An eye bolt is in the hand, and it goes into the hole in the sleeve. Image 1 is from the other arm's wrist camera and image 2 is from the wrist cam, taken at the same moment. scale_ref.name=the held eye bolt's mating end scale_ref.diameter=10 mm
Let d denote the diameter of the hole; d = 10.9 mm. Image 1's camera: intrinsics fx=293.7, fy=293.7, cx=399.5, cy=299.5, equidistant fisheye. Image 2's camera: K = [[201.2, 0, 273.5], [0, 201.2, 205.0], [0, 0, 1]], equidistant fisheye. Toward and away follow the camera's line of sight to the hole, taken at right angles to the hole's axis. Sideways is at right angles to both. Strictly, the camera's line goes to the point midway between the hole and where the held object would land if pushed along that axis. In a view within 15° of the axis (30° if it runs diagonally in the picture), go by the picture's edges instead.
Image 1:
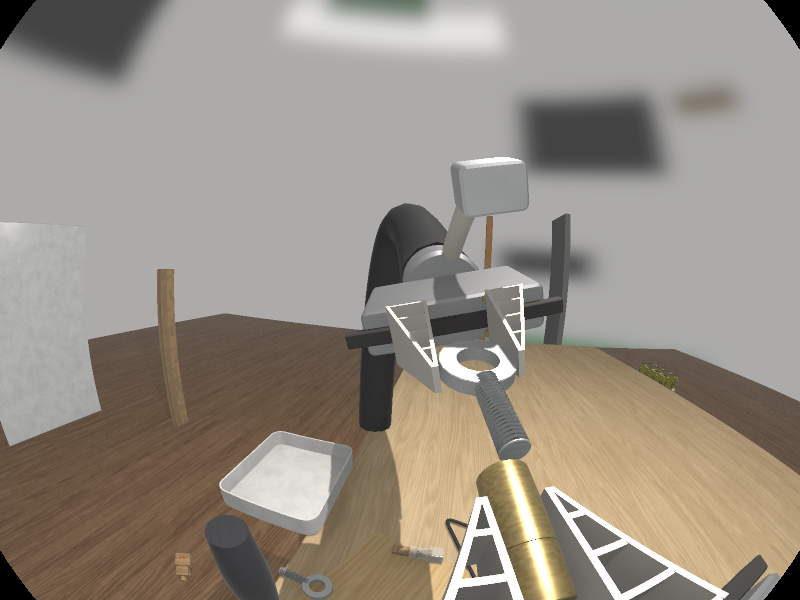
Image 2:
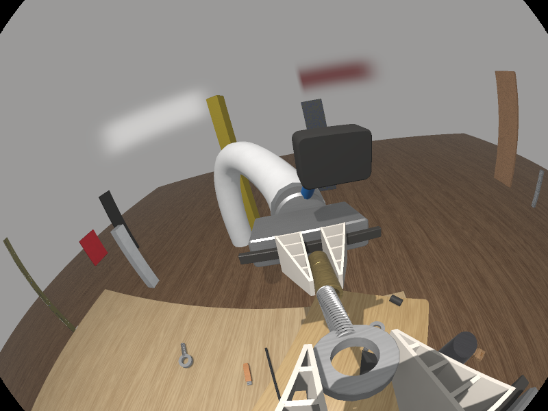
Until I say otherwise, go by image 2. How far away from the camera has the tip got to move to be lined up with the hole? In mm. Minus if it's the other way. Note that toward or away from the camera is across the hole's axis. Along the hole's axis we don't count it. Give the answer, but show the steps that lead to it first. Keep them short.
Image 2: tip at (325,292), hole at (330,295)
Image 1: tip at (515,451), hole at (502,476)
Let g be the gap along the axis, d the offset away from image 2's camera, and s the offset to the right in image 2
s ≈ -2.1 mm
In image 2 it looks -2.6 mm out along the axis: 0.7 g + 0.72 d + 0.01 s = -2.6
In image 1 it looks 5.4 mm out along the axis: 0.81 g - 0.49 d + 0.32 s = 5.4
Solving: g = 3.4 mm, d = -6.8 mm
So: +6.8

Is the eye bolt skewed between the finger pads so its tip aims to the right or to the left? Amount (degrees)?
left, 2°

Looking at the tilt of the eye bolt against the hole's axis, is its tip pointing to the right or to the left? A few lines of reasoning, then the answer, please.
Tip at (325,292)
50 mm back along its center line: (359,370)
If it were straight, that would be at (351,377)
The difference has a component of 9.4 px to the right
At about 2.99 px/mm, that's 9.4 / 2.99 = 3.1 mm
Its tail end leans asin(3.1 / 50) = 4° that way, so its tip points to the left
So: left

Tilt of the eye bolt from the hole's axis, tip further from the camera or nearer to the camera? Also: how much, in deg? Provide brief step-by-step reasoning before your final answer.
If it were straight, the eye bolt would be seen about 43° from end-on
It's seen about 39° from end-on
Its tail end leans 43 - 39 = 4° nearer to the camera, so its tip points further from the camera
So: further, 4°

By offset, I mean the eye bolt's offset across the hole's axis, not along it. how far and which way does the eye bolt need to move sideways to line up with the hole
2.1 mm right

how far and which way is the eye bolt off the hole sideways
2.1 mm left
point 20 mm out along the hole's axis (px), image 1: (487,431)
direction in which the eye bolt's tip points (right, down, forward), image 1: [0.03, 0.35, -0.94]
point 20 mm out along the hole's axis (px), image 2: (339,321)
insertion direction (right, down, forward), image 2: [0.00, -0.27, 0.96]
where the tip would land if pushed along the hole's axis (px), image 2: (324,288)
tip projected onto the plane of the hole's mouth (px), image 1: (518,460)
